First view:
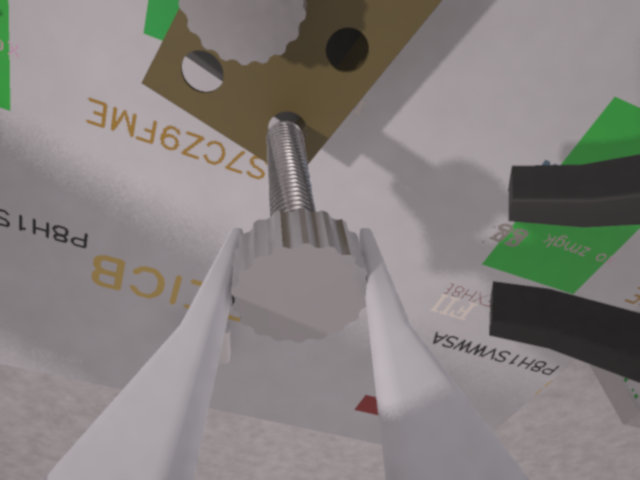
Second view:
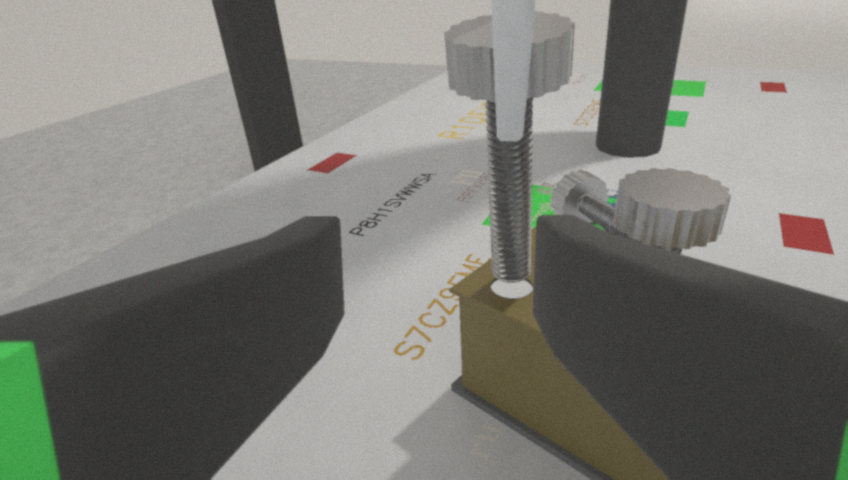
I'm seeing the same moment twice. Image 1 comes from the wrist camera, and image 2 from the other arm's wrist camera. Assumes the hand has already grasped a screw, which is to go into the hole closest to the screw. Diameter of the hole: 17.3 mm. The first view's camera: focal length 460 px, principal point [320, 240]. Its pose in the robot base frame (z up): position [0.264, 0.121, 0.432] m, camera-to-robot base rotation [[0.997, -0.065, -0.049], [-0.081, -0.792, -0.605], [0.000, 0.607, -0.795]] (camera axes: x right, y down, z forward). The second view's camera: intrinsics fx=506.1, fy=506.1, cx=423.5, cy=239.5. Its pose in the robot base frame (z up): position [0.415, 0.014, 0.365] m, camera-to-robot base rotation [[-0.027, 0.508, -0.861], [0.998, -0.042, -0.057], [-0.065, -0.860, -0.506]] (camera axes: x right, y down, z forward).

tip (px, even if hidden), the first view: [284, 137]
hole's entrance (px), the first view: [287, 130]
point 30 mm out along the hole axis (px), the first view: [283, 162]
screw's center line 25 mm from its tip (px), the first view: [287, 166]
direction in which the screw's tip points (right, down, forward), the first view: [-0.11, -0.63, 0.77]
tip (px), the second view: [511, 271]
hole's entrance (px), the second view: [511, 285]
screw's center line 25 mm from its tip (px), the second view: [510, 221]
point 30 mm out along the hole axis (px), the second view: [513, 221]
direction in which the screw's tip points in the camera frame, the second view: [0.11, 0.80, 0.59]
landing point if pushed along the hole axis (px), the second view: [510, 283]
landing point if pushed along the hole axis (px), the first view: [285, 131]

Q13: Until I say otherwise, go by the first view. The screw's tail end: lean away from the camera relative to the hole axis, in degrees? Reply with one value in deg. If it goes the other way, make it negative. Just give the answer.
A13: 1

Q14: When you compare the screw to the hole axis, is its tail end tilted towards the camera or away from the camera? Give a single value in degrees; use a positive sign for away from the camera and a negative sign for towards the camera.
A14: 1

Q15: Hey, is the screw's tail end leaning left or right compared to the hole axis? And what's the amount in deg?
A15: 7° right

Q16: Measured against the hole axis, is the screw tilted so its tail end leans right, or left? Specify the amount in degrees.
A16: 7° right

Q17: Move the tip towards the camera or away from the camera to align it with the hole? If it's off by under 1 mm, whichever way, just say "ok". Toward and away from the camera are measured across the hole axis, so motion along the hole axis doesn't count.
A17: ok

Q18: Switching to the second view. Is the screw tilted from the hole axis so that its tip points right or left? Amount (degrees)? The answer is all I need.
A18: 2° right

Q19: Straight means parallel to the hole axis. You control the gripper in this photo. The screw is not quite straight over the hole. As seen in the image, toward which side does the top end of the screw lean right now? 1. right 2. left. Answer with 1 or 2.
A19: 2
